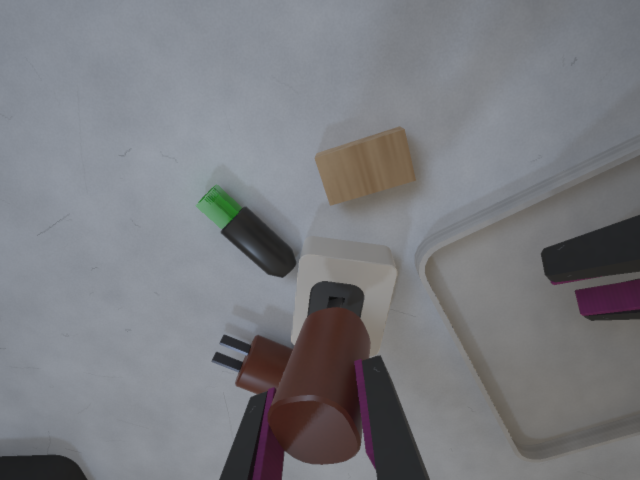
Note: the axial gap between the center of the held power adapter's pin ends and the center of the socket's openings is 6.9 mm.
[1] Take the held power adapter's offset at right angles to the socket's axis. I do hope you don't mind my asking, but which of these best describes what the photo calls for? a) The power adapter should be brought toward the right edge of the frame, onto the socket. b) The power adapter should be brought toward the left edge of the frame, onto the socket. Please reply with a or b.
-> b
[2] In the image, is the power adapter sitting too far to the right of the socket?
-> Yes
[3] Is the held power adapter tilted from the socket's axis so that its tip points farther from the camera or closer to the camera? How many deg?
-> 0 degrees
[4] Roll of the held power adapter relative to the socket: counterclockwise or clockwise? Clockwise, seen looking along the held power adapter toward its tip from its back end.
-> counterclockwise
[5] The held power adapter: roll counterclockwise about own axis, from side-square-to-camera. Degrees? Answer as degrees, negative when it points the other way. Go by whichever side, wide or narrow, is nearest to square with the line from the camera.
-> 33
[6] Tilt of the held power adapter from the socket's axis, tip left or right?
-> right
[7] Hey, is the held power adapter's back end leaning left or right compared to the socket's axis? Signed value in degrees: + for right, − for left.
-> -8
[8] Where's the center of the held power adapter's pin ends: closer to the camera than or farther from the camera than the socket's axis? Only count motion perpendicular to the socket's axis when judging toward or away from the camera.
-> closer
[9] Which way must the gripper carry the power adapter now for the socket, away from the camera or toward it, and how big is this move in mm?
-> Away from the camera, 4 mm.
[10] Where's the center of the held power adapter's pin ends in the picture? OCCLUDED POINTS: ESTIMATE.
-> [342, 312]
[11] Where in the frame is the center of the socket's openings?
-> [334, 311]
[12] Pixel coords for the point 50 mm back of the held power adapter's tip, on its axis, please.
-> [318, 410]
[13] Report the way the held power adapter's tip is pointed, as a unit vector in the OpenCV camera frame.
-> [0.19, -0.39, 0.90]
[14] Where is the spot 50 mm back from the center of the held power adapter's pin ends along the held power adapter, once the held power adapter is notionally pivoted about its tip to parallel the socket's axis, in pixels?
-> [342, 414]
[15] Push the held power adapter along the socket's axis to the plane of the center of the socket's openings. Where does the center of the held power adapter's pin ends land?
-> [342, 303]
